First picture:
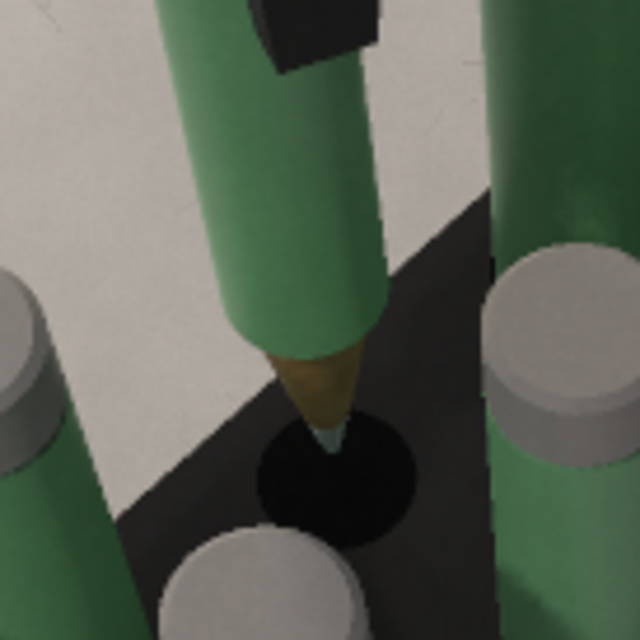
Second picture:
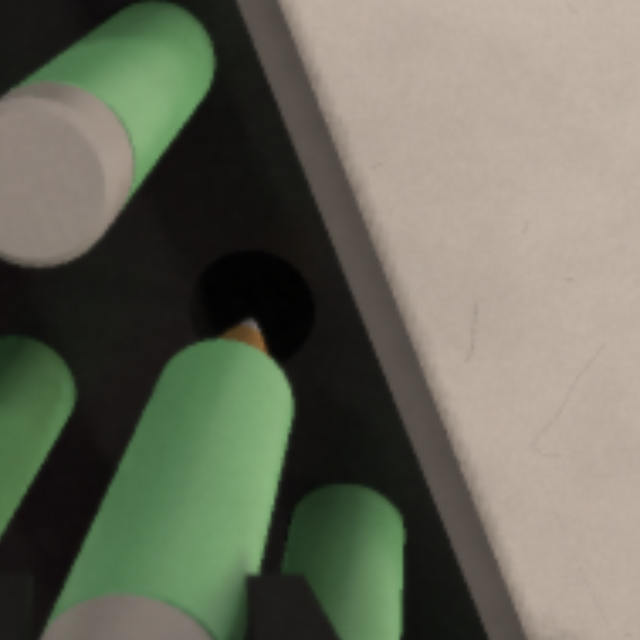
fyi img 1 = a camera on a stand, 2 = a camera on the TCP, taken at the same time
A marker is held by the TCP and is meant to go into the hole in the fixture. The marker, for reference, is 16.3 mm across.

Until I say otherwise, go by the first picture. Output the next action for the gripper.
It's lined up and straight, so push it straight in.
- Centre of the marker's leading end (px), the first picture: (332, 446)
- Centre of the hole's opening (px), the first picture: (336, 478)
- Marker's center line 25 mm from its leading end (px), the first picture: (310, 319)
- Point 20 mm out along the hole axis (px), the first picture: (320, 382)
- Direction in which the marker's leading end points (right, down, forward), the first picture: [-0.03, 0.35, 0.94]
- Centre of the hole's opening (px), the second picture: (251, 310)
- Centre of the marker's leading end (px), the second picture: (250, 325)
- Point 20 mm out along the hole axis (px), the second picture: (235, 356)
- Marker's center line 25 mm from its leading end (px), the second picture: (229, 387)
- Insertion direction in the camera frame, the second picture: [0.16, -0.29, 0.94]
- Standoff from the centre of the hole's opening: 6.2 mm
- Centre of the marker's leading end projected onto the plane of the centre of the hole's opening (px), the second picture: (254, 311)
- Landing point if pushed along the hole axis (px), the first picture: (336, 475)
